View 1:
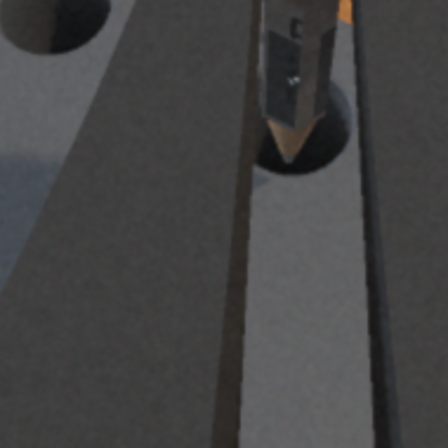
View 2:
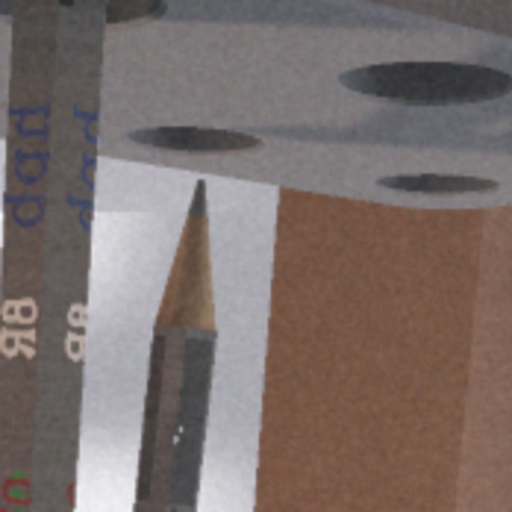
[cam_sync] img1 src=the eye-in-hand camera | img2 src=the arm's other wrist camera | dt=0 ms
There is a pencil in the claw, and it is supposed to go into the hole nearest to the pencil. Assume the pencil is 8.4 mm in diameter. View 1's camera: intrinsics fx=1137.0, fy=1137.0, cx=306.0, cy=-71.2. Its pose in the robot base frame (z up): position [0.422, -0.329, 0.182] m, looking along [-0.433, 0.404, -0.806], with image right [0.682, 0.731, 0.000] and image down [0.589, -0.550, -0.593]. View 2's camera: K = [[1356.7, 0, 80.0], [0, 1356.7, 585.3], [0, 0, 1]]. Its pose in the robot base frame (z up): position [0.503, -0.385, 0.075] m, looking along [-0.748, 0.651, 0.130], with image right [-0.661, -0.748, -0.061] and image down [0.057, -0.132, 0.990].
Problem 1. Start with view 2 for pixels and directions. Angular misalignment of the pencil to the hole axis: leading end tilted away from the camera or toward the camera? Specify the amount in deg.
away, 1°

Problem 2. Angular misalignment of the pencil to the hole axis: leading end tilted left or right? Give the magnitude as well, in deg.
right, 2°

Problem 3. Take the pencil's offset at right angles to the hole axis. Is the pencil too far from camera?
No

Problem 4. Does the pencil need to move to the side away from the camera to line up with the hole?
Yes
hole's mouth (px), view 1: [292, 118]
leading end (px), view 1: [288, 160]
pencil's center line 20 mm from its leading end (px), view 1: [293, 86]
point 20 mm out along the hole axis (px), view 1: [291, 42]
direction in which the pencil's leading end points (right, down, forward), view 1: [-0.04, 0.58, 0.81]
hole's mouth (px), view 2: [192, 142]
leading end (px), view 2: [201, 180]
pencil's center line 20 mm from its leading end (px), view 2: [181, 357]
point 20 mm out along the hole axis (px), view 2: [181, 311]
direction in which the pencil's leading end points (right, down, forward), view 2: [0.10, -0.99, -0.11]
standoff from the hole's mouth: 5.8 mm
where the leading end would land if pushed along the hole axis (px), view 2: [205, 127]
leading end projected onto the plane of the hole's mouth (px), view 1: [288, 179]

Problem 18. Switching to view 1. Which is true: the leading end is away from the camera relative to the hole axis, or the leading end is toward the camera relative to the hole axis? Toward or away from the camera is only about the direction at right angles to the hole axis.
toward

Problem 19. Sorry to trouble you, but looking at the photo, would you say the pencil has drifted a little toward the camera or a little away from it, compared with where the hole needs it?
toward
